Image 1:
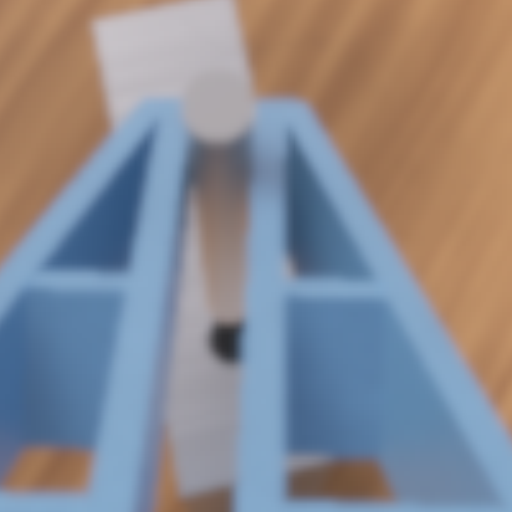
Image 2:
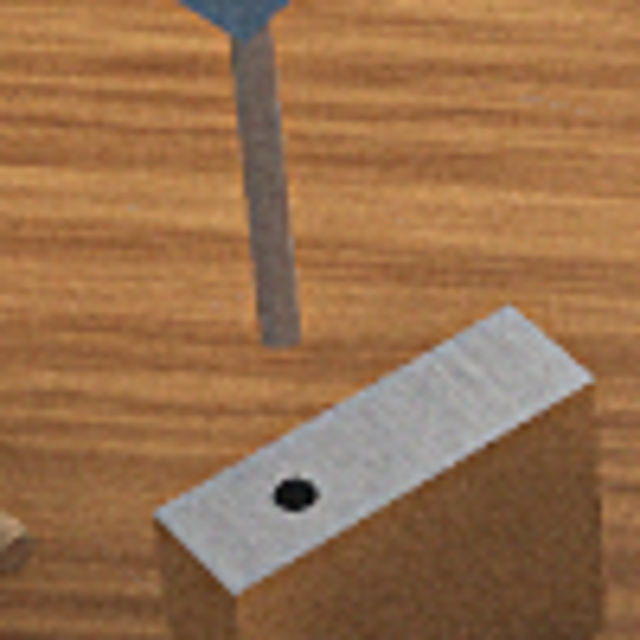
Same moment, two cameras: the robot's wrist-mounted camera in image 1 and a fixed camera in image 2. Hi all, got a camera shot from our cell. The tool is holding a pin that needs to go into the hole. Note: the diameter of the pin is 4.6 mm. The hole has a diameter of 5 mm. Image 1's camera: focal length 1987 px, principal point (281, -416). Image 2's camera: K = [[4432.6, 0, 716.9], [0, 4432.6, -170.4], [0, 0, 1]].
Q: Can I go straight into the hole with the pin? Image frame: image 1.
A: Yes. It's lined up and straight, so slide it straight in.
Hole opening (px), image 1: (231, 339)
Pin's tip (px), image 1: (229, 297)
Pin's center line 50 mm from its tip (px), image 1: (221, 175)
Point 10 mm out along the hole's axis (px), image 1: (230, 324)
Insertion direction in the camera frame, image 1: [-0.01, 0.48, 0.87]
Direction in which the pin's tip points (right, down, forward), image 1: [-0.01, 0.49, 0.87]
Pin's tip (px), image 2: (280, 334)
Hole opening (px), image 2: (295, 494)
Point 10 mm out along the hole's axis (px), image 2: (289, 431)
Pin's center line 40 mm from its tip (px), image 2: (252, 51)
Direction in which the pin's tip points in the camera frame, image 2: [0.01, 0.78, 0.62]
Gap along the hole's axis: 24.6 mm
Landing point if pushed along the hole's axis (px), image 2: (296, 494)
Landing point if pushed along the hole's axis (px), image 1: (231, 337)
